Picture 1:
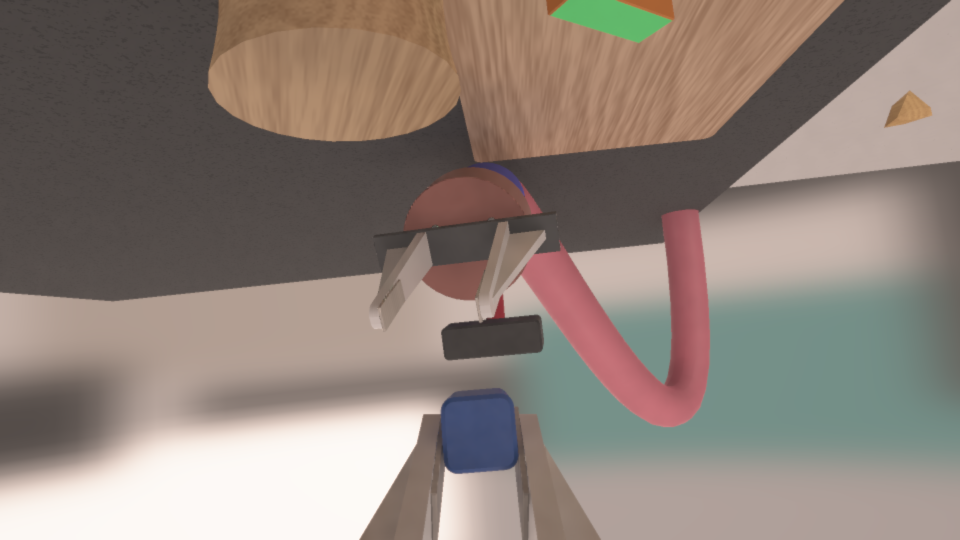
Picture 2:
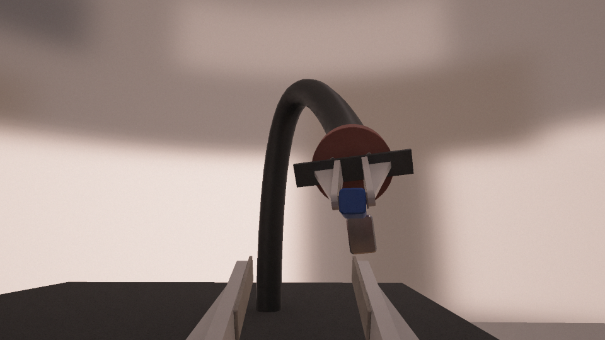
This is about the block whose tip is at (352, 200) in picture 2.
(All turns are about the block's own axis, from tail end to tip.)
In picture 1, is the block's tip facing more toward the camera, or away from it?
away
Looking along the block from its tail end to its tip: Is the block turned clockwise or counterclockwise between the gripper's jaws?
counterclockwise
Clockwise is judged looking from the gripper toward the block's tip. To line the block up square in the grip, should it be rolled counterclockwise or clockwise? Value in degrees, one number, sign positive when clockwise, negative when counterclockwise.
5
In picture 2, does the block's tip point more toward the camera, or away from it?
toward
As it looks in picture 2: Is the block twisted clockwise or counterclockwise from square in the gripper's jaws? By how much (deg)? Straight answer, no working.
clockwise, 5°
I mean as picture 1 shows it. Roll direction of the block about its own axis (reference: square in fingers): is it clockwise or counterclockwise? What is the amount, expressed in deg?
counterclockwise, 5°
